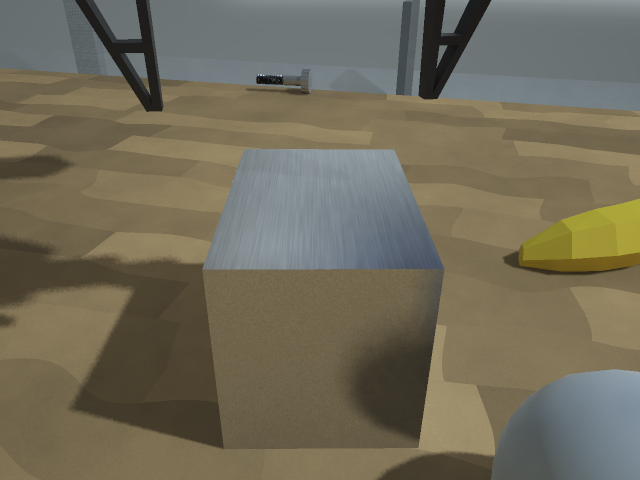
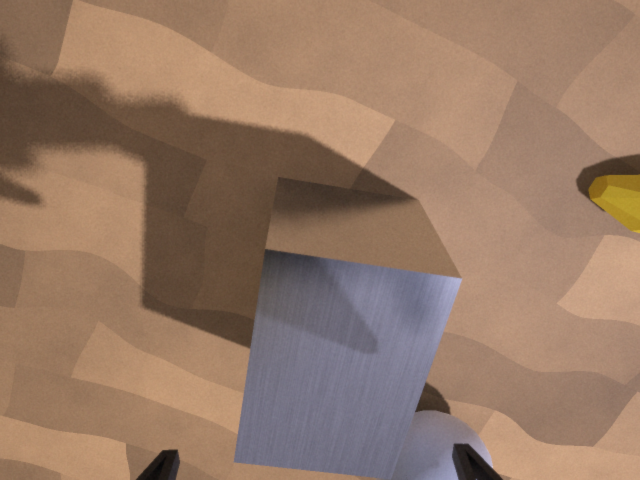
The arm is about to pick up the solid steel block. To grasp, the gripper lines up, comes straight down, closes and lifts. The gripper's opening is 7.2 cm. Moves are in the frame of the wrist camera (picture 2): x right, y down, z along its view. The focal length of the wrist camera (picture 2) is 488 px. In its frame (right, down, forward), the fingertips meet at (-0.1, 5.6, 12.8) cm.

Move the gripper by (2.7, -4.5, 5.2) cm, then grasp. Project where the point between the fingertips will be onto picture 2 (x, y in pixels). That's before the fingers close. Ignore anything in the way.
(389, 268)

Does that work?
No

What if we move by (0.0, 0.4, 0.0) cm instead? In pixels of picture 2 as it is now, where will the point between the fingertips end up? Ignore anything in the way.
(316, 467)

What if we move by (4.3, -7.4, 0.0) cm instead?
(480, 173)

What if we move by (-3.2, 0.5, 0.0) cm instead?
(195, 470)
